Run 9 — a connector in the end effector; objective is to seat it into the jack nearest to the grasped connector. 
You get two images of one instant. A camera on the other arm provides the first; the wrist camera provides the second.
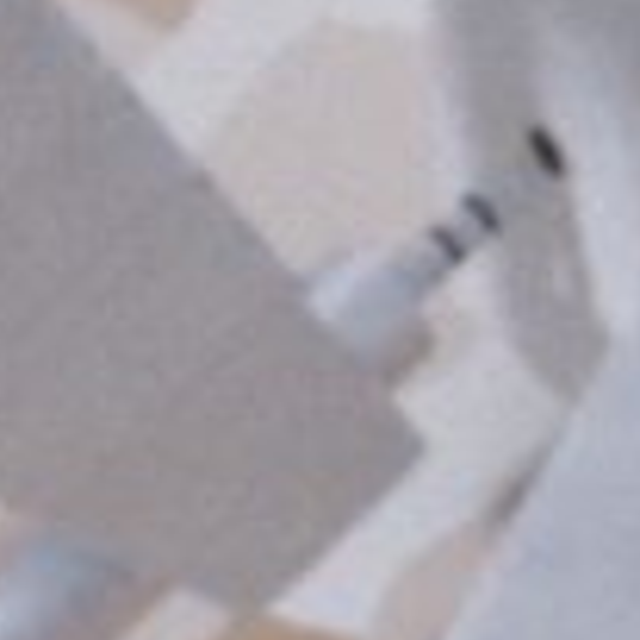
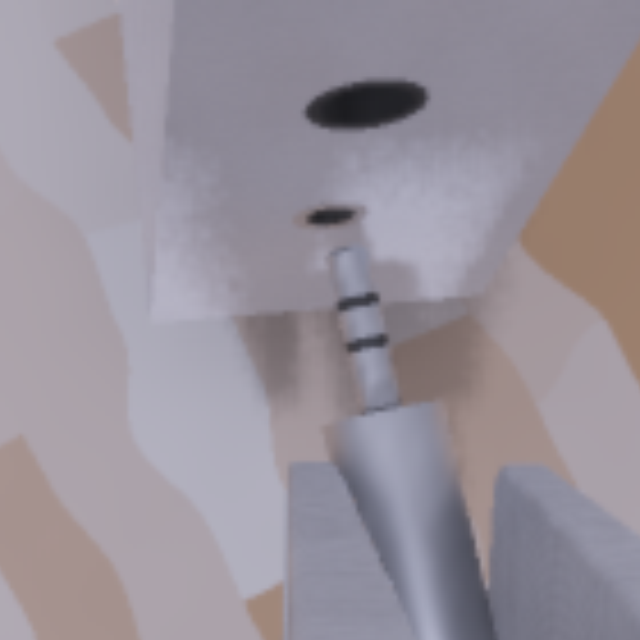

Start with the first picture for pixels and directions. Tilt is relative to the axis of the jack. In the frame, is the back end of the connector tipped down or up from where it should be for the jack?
down

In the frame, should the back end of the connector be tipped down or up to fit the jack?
up

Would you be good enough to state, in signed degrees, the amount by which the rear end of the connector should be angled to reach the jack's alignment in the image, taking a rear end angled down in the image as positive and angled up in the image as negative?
-12°

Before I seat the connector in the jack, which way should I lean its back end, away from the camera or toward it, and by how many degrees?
Toward the camera, by 3 degrees.

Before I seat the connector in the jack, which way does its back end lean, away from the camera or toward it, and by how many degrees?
Away from the camera, by 3 degrees.
